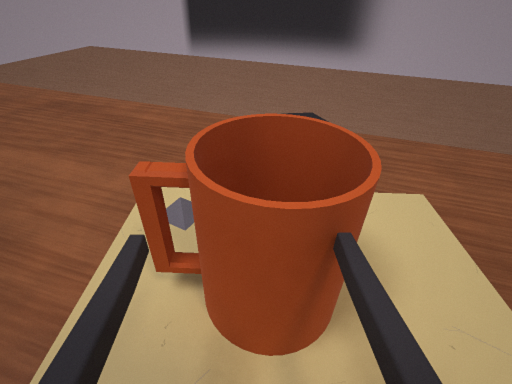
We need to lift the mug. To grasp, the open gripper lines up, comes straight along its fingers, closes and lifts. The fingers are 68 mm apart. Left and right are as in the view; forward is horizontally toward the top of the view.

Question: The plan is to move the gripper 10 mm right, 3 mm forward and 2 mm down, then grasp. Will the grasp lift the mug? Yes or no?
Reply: No

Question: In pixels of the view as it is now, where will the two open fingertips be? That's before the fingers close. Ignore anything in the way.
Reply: (178, 241) and (359, 239)

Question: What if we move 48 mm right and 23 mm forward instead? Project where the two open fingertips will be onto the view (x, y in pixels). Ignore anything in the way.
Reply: (278, 205) and (433, 205)

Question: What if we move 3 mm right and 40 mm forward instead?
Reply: (180, 180) and (322, 180)

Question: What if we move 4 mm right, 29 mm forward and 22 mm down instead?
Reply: (184, 230) and (322, 228)

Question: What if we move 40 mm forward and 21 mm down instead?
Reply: (179, 214) and (309, 213)

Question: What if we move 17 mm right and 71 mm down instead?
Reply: (209, 341) and (341, 337)

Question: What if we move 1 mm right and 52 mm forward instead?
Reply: (180, 167) and (313, 168)

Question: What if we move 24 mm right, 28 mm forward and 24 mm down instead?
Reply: (223, 235) and (359, 233)

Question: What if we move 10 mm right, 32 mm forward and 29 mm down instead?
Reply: (197, 237) and (329, 236)
